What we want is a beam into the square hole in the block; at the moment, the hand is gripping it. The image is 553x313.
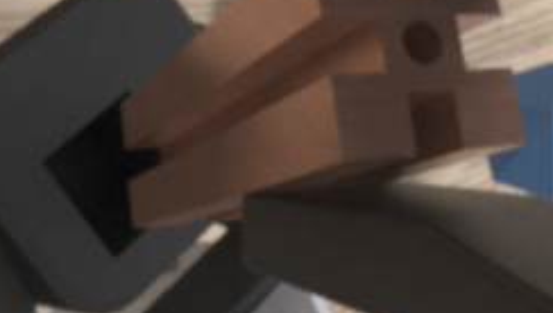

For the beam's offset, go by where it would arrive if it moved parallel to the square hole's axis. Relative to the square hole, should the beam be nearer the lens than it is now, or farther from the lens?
Nearer

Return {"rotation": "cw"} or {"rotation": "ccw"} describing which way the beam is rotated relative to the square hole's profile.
{"rotation": "cw"}

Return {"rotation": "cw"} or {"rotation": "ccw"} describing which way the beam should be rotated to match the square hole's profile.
{"rotation": "ccw"}

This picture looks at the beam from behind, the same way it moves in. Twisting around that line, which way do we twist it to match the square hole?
Counterclockwise.

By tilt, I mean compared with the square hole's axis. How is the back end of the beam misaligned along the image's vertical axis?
Tilted up

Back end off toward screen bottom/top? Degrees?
Toward screen top, 5°

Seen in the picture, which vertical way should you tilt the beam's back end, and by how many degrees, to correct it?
Down, 5°

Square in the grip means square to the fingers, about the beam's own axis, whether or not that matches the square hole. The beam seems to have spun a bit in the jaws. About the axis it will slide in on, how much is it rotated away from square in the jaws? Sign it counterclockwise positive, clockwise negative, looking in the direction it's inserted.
3°

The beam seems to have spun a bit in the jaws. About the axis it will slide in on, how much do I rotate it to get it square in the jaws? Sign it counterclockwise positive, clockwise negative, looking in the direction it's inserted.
-3°

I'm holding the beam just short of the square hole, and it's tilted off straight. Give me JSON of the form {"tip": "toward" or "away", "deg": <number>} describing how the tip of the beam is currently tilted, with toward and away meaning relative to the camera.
{"tip": "away", "deg": 11}

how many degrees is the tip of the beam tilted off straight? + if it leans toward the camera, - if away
-11°

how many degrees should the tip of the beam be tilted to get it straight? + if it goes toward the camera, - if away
+11°
